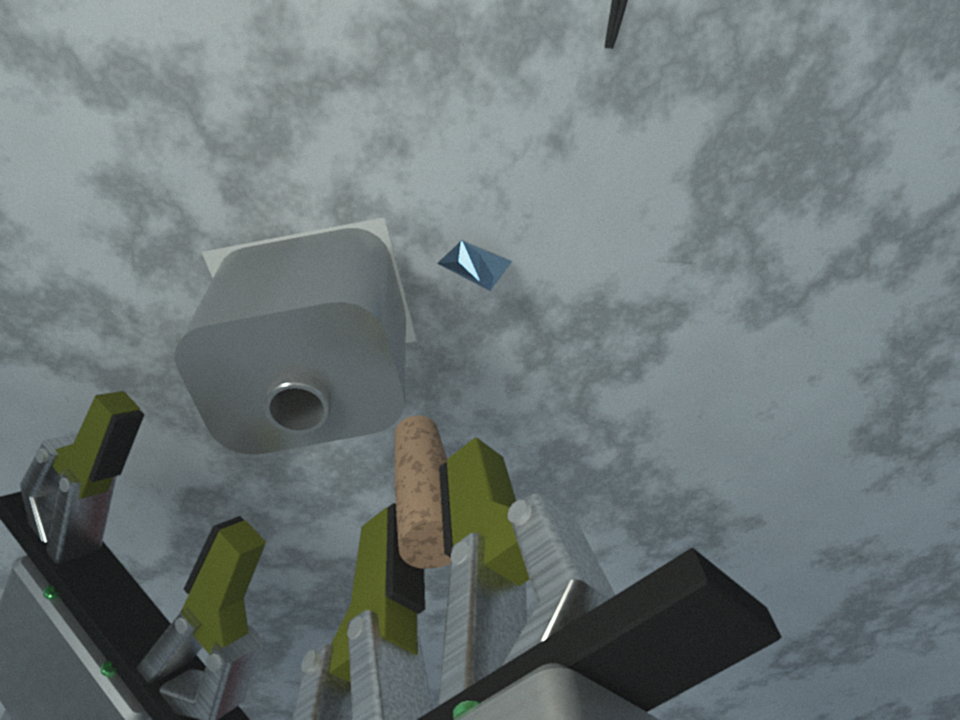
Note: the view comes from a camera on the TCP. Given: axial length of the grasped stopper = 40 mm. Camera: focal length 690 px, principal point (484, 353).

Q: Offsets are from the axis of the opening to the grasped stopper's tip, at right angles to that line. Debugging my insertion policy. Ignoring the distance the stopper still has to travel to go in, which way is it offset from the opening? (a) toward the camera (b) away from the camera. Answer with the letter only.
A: a
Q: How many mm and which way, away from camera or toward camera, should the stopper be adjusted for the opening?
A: 7.1 mm away from the camera.
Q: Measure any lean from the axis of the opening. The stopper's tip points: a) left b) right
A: a
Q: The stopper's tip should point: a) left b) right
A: b
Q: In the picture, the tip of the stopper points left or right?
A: left
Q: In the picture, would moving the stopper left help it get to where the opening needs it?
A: Yes
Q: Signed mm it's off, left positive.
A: -33.2 mm
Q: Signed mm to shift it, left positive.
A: 33.2 mm
